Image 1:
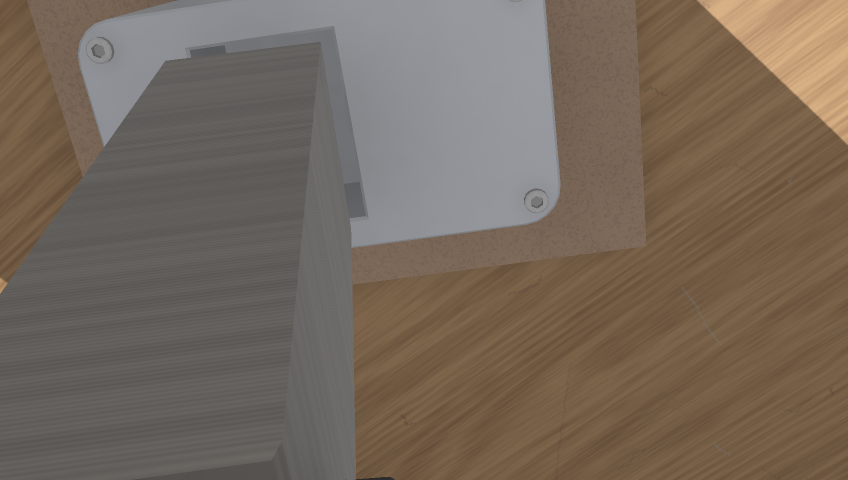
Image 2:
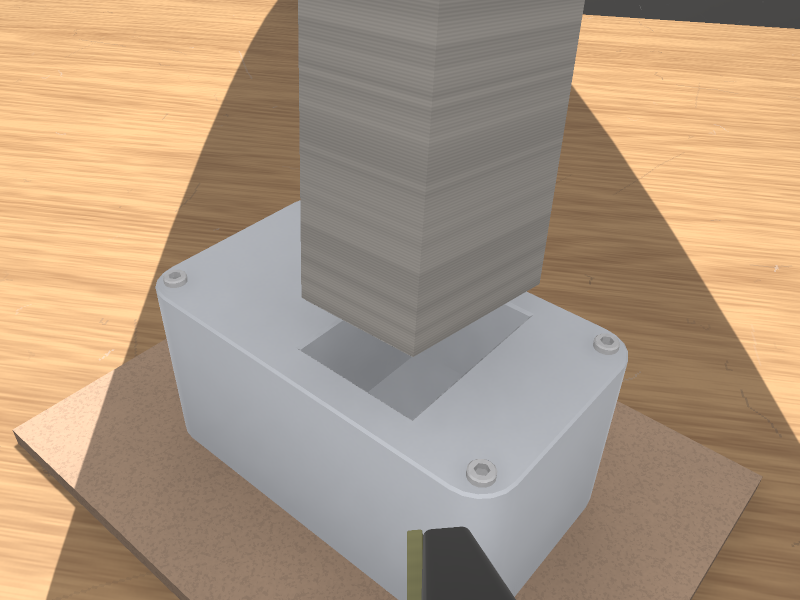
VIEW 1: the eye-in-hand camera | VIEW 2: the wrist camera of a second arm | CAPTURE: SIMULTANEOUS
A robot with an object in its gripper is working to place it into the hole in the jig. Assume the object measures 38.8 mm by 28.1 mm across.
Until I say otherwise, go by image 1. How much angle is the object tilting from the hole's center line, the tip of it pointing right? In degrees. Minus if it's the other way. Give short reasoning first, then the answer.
Tip at (264,148)
50 mm back along its center line: (233,285)
If it were straight, that would be at (193,244)
The difference has a component of 34.1 px right
At about 7.34 px/mm, that's 34.1 / 7.34 = 4.6 mm
Its back end leans asin(4.6 / 50) = 5° that way, so its tip points left
So: -5
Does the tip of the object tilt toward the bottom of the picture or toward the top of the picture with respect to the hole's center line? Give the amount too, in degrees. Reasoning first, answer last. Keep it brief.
Tip at (264,148)
50 mm back along its center line: (233,285)
If it were straight, that would be at (193,244)
The difference has a component of 42.9 px toward the bottom of the picture
At about 6.79 px/mm, that's 42.9 / 6.79 = 6.3 mm
Its back end leans asin(6.3 / 50) = 7° that way, so its tip points toward the top of the picture
So: Up, 7°
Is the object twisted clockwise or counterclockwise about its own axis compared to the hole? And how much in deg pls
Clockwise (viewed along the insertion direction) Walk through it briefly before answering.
Across its tip, its midline runs from (196,157) to (332,140)
Matched to the hole, that would run from (196,159) to (332,137)
So it's rolled about 2° clockwise
So: Clockwise, 2°
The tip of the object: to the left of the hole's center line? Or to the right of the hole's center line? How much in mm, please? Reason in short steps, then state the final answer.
Tip at (264,148), hole at (280,137)
Gap along the axis ≈ 10.3 mm
Pushed straight in, it lands at (274,136)
Its miss has a component of 6.3 px left
Scale that way ≈ 4.86 px/mm
Offset = 6.3 / 4.86 = 1.3 mm
So: Left, 1.3 mm
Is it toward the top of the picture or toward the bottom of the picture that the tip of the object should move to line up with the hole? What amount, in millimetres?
Down, 0.2 mm
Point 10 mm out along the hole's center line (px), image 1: (271,149)
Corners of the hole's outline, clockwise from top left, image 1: (188,50), (331,29), (365,217), (234,234)
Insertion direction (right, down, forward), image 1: [0.00, -0.37, 0.93]
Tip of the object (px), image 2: (424,294)
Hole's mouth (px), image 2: (418,330)
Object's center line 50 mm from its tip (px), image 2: (444,26)
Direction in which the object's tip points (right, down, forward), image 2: [-0.05, 0.87, 0.49]
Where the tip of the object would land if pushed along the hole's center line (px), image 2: (422,334)
